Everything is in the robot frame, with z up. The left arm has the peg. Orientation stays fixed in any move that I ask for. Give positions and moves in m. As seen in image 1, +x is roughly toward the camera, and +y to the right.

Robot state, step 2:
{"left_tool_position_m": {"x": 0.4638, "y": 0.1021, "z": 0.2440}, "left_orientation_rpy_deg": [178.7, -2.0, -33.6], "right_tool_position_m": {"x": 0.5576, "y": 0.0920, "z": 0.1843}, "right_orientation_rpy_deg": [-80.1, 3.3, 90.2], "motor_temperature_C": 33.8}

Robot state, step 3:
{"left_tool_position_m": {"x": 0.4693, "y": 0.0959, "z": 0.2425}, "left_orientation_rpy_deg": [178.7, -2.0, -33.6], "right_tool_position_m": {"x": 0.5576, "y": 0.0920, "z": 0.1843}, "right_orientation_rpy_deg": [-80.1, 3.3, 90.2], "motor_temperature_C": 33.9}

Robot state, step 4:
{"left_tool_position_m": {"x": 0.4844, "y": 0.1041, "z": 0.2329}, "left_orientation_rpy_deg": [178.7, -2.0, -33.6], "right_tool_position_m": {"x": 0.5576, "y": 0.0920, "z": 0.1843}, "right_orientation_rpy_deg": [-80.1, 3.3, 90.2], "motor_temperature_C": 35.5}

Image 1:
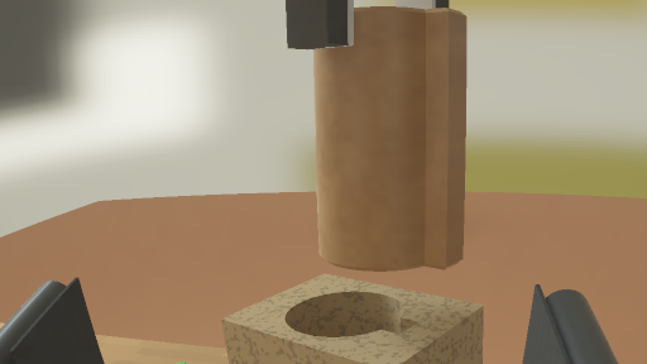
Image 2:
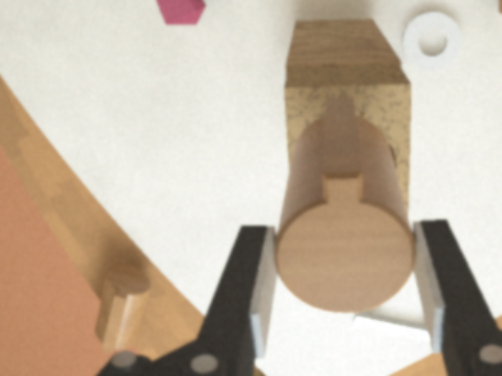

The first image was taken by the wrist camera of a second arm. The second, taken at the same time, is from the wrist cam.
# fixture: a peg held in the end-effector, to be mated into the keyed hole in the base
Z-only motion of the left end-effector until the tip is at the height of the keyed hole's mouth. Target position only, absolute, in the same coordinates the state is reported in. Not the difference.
{"x": 0.4844, "y": 0.1041, "z": 0.2143}

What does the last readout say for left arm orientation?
[178.7, -2.0, -33.6]
